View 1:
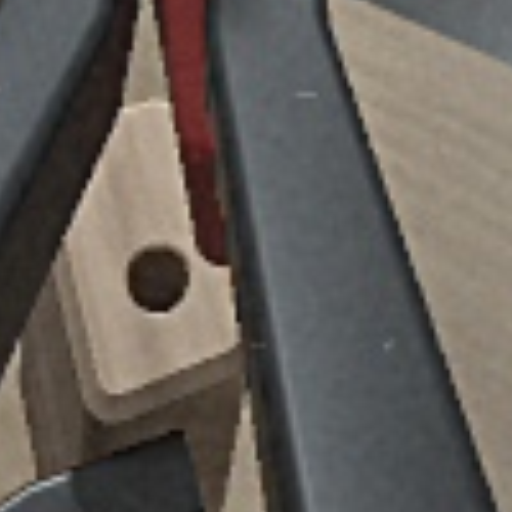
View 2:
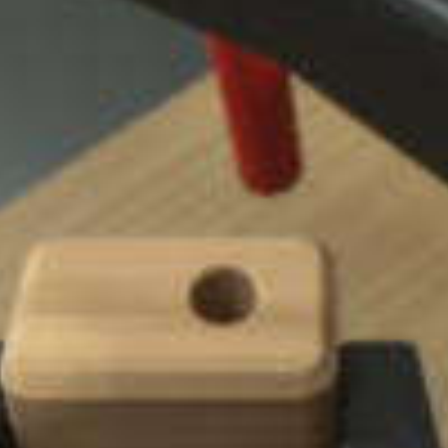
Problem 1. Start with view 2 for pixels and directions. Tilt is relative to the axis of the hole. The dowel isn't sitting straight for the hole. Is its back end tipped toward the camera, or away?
Toward
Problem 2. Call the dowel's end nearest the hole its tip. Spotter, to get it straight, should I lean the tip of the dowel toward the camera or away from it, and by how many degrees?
Toward the camera, 10°
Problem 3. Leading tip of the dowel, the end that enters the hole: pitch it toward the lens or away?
Toward the lens
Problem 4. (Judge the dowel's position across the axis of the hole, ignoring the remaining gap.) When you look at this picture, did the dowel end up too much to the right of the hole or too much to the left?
right
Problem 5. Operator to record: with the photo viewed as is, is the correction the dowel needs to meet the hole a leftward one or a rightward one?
Leftward
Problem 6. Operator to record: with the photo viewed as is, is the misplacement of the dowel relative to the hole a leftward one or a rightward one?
Rightward
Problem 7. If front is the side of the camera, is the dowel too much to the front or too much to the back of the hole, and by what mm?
Too much to the back, 4.4 mm.
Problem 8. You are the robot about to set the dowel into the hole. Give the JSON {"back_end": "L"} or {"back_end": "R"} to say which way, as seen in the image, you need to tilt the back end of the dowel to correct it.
{"back_end": "R"}
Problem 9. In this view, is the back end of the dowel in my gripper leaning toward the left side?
Yes
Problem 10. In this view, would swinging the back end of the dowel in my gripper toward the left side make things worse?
Yes
